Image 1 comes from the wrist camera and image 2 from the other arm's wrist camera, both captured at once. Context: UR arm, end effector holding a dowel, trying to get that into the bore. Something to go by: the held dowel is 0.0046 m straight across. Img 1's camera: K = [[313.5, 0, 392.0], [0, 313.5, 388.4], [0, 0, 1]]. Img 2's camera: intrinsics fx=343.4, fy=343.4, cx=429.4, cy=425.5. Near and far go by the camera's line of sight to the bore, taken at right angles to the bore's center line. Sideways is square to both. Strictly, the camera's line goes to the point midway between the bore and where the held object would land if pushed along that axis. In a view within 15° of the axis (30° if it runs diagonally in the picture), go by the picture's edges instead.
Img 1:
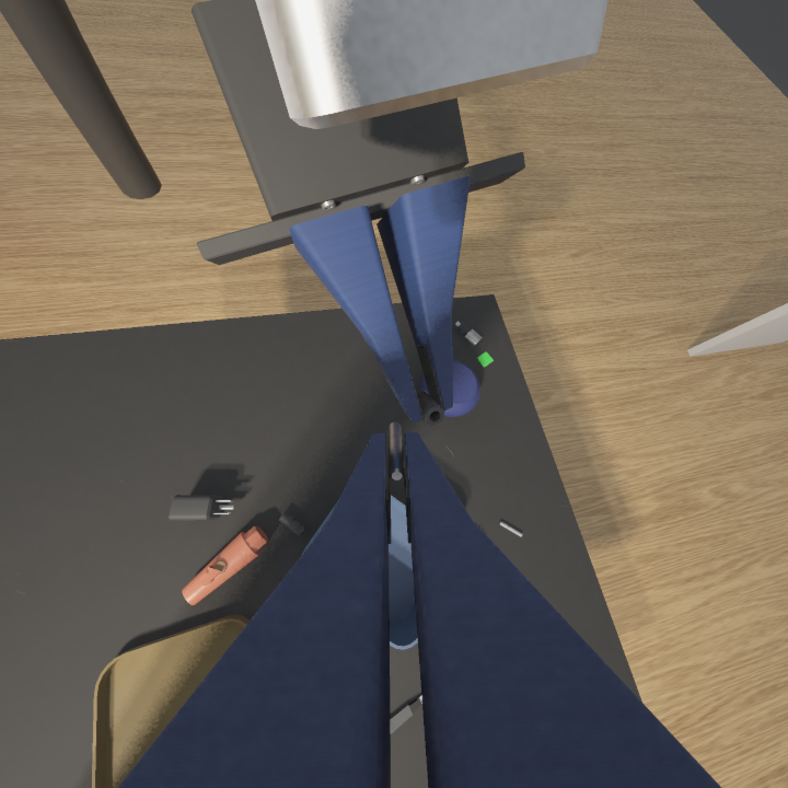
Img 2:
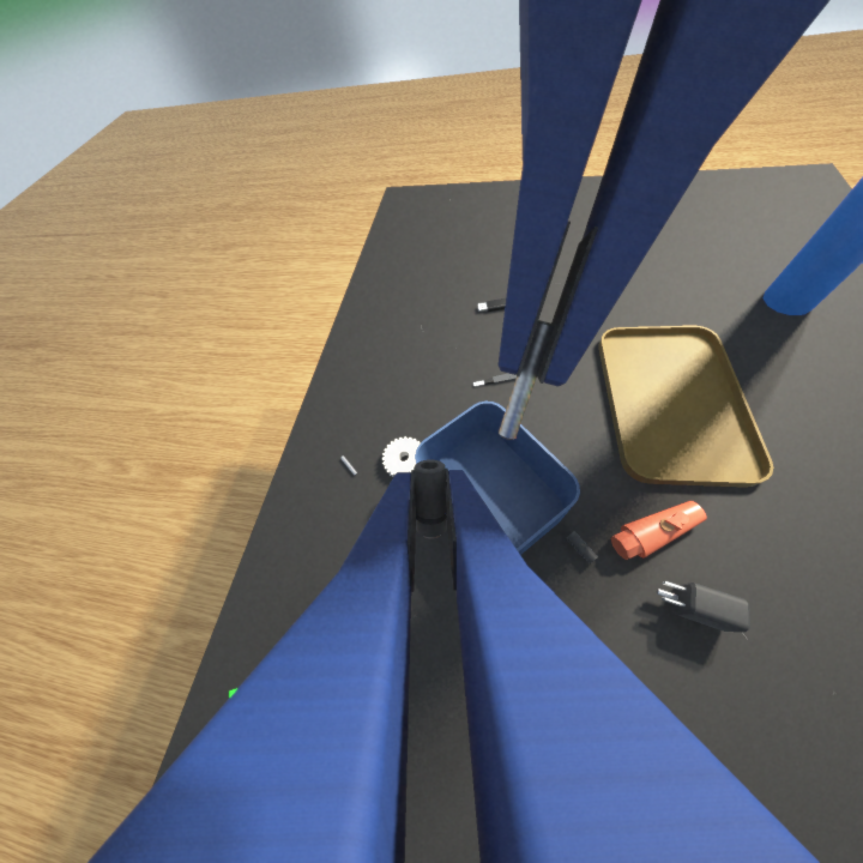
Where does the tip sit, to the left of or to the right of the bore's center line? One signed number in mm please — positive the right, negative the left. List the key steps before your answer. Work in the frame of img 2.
Tip at [506, 437], bore at [429, 465]
Gap along the axis ≈ 12.0 mm
Pushed straight in, it lands at [505, 478]
Its miss has a component of 75.3 px to the right
Scale that way ≈ 3.46 px/mm
Offset = 75.3 / 3.46 = 21.8 mm
=> 21.8

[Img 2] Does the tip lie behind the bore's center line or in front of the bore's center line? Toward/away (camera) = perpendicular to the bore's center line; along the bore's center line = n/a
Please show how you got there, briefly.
Img 2: tip at [506, 437], bore at [429, 465]
Img 1: tip at [394, 426], bore at [435, 416]
Let g be the gap along the axis, d the offset away from img 2's camera, and s the offset to the right in img 2
s ≈ 21.8 mm
In img 2 it looks 6.7 mm out along the axis: 0.92 g + 0.39 d - 0.04 s = 6.7
In img 1 it looks -14.8 mm across the axis (right is positive): -0.48 d - 0.87 s = -14.8
Solving: g = 11.9 mm, d = -8.7 mm
=> in front

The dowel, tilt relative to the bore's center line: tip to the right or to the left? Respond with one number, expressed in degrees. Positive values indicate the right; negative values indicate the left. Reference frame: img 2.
-15

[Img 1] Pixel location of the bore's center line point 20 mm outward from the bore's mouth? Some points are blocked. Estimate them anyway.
[454, 439]

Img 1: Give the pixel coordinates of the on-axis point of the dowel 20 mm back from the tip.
[396, 456]

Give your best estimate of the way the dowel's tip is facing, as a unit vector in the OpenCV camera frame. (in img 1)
[-0.01, -0.41, 0.91]

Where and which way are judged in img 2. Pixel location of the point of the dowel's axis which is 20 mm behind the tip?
[531, 363]

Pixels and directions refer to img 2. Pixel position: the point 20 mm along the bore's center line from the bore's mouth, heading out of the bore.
[427, 401]

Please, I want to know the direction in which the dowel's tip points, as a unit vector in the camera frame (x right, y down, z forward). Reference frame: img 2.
[-0.23, 0.91, 0.34]

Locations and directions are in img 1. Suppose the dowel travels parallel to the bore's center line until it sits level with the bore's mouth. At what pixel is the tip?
[387, 412]

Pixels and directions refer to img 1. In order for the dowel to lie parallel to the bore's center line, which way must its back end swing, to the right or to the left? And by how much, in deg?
13° right

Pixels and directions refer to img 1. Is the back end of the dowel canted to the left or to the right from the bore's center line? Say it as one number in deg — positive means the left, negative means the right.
13
